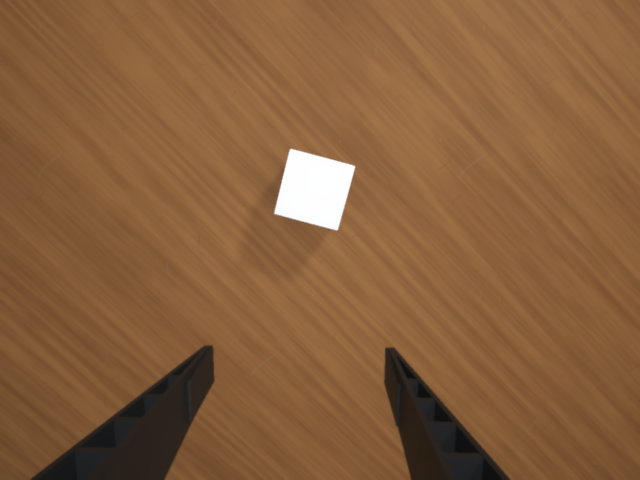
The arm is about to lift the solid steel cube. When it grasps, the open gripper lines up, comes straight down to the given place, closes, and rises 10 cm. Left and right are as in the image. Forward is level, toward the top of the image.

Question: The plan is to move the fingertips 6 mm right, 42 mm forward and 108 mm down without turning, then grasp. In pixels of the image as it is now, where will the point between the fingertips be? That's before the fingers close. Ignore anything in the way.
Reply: (318, 225)

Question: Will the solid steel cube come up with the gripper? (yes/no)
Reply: no
